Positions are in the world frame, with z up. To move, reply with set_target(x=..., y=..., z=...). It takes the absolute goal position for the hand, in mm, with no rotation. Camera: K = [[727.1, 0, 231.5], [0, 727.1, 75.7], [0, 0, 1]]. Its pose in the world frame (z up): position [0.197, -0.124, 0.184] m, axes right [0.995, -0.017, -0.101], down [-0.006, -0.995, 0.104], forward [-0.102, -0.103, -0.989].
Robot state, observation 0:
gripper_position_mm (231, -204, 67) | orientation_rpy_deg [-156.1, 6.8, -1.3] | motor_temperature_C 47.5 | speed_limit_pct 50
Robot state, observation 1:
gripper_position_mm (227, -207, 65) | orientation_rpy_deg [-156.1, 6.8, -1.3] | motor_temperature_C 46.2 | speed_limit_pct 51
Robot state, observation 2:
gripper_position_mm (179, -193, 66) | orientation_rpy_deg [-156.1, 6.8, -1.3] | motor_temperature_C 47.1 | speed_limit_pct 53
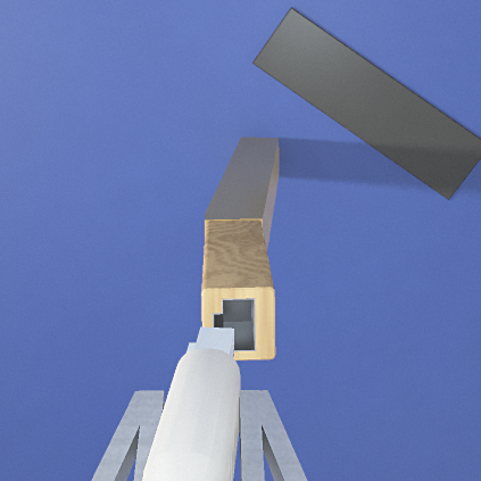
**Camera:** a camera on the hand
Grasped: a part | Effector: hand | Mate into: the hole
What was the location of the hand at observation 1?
(227, -207, 65)
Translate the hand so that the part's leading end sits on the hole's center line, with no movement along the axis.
set_target(x=184, y=-197, z=65)
